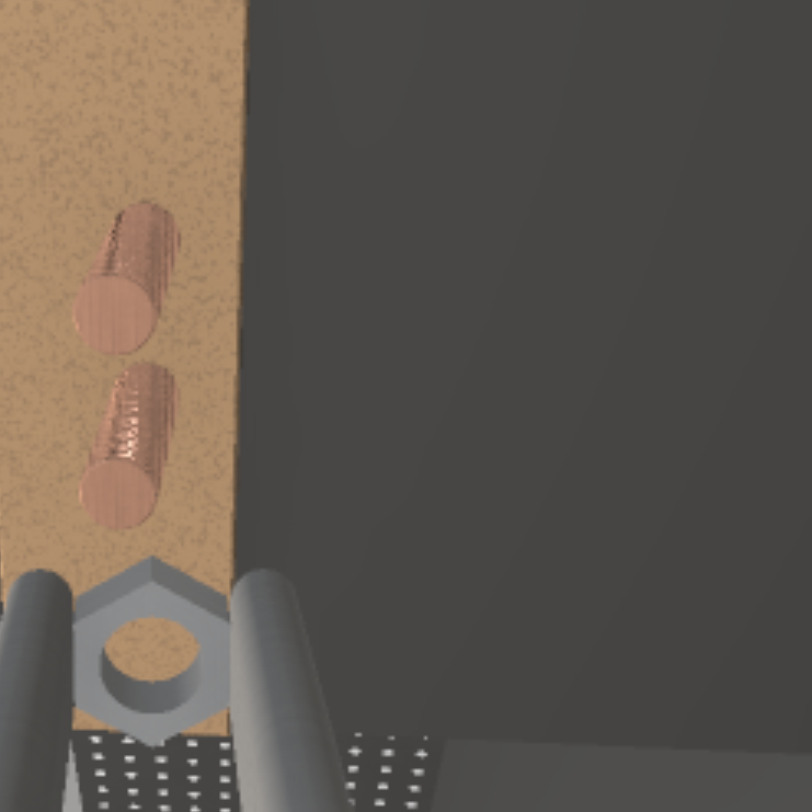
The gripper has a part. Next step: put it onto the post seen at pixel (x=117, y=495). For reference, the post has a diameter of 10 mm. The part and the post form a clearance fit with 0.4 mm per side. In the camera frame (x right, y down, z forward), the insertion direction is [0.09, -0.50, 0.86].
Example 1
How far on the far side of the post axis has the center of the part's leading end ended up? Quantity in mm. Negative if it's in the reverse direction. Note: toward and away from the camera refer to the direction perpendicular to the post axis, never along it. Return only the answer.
2.7
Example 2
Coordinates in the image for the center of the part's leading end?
(152, 635)
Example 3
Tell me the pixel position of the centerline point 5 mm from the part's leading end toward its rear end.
(152, 653)
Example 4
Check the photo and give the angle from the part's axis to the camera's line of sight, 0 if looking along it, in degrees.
22 deg
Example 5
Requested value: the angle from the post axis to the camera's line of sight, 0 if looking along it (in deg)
24 deg
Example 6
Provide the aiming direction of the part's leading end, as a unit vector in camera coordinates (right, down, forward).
[0.00, -0.39, 0.92]
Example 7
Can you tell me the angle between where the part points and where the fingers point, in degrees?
0 deg
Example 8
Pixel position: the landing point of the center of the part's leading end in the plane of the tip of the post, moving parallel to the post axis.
(172, 529)
